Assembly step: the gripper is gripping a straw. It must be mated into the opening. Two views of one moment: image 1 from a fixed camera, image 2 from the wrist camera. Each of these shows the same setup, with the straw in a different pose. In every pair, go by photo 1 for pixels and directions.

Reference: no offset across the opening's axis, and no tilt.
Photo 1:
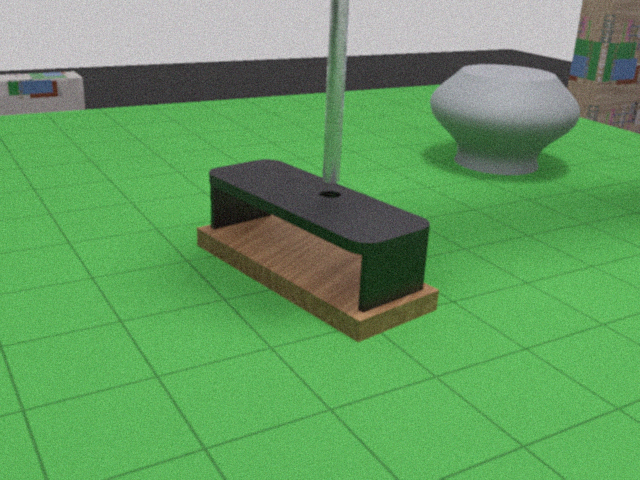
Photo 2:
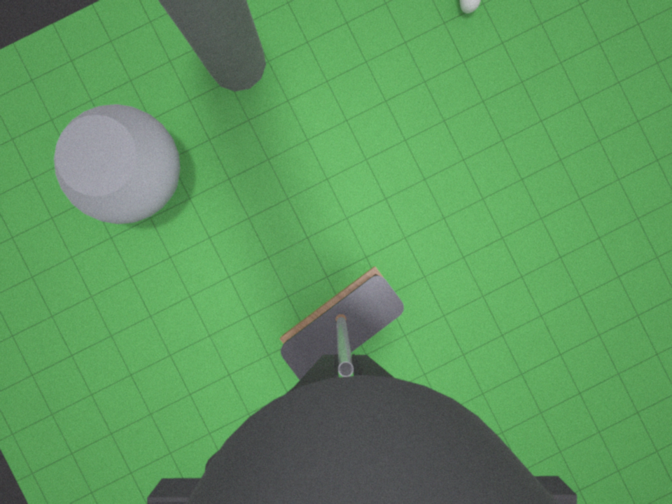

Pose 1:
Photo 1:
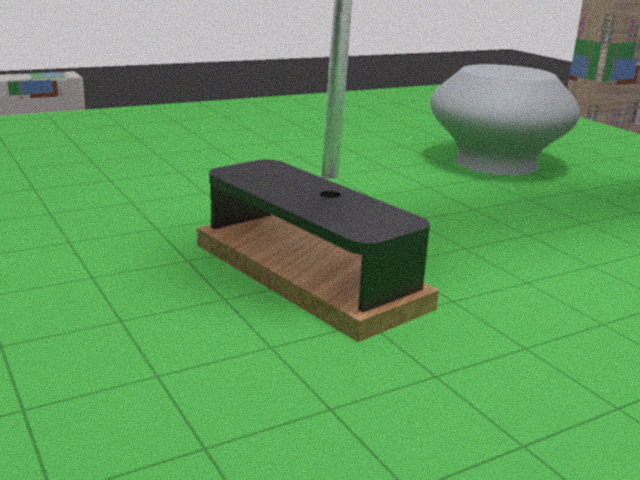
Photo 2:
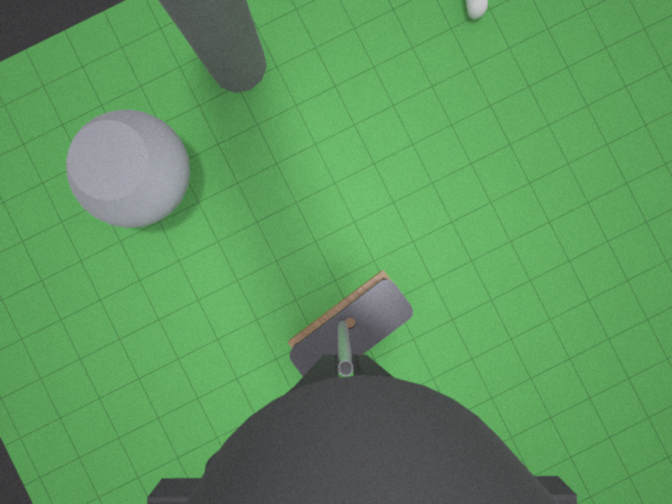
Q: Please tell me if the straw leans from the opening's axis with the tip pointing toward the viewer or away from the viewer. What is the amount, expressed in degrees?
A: 0.8 degrees toward
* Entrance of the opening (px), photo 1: (330, 194)

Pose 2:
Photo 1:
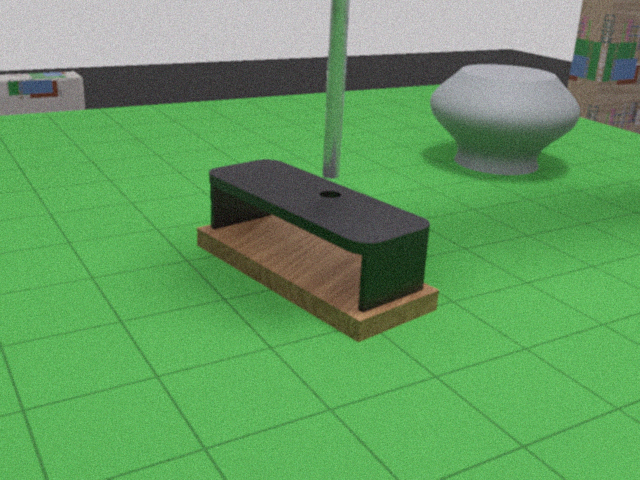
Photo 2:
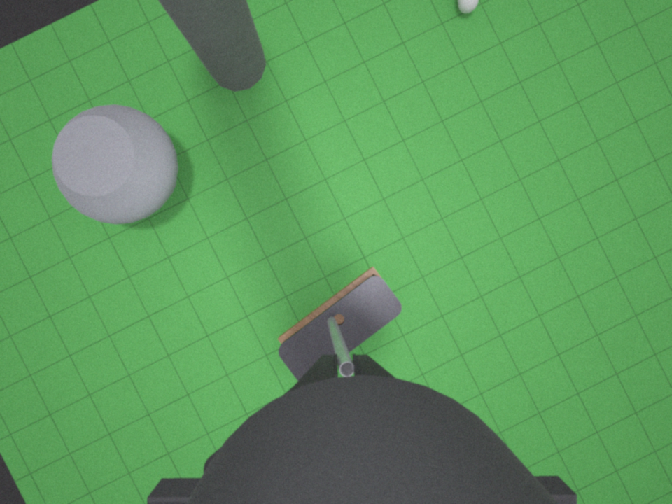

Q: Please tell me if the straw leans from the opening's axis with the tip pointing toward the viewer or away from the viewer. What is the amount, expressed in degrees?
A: 5.1 degrees away
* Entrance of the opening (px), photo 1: (330, 194)

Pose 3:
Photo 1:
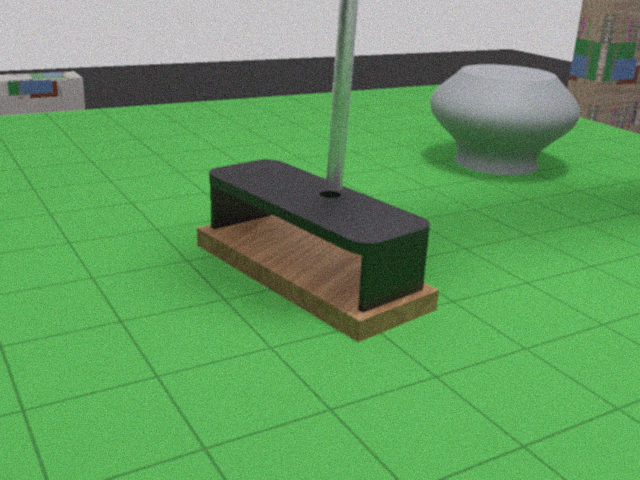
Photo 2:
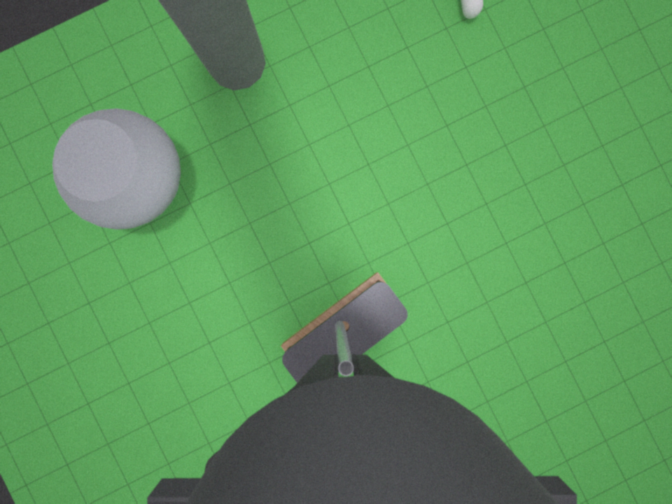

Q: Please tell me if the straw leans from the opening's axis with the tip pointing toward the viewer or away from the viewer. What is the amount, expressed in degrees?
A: 0.4 degrees away
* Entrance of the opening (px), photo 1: (330, 194)
